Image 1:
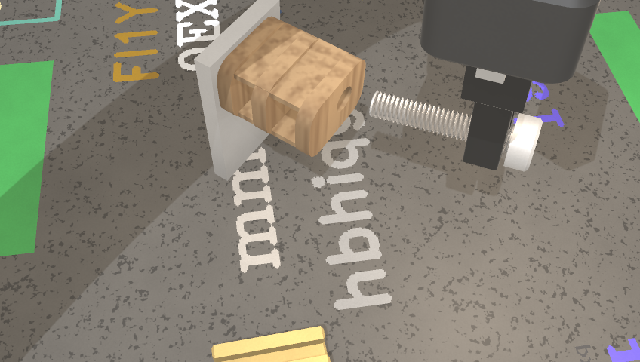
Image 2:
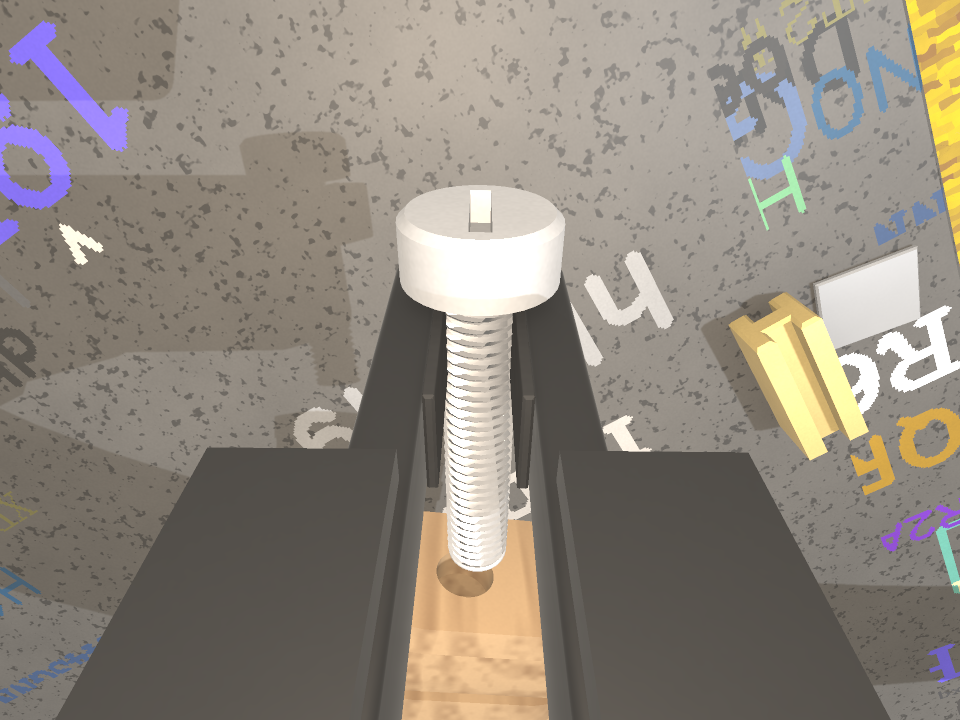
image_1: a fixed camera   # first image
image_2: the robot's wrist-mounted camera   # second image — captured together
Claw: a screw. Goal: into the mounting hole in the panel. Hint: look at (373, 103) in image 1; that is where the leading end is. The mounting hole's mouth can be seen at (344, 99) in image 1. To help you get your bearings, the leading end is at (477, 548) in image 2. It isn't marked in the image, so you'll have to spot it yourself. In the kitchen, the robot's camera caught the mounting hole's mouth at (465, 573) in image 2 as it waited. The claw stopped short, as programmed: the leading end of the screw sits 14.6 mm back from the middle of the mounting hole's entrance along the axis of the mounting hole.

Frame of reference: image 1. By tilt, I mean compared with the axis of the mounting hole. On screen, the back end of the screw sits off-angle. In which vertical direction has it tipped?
Up

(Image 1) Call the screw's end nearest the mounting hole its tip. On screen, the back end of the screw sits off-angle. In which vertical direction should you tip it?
Down

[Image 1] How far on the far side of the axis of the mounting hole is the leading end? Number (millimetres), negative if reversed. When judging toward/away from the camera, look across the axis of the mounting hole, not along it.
-5

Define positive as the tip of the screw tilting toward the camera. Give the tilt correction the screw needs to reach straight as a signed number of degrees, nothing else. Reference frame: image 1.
-2

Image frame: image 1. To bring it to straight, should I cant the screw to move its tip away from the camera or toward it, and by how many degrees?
Tip away from the camera, 2°
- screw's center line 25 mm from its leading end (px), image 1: (428, 117)
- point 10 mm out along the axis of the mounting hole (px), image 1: (362, 108)
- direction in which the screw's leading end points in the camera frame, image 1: [-0.92, -0.28, 0.27]
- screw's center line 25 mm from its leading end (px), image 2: (478, 457)
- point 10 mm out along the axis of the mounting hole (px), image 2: (473, 540)
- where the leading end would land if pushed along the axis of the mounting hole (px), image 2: (465, 597)
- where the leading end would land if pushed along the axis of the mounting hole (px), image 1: (345, 89)

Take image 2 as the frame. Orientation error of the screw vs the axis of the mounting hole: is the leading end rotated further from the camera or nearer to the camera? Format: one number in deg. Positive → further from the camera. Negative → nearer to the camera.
8

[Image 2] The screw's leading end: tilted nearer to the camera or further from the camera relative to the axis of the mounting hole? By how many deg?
8° further
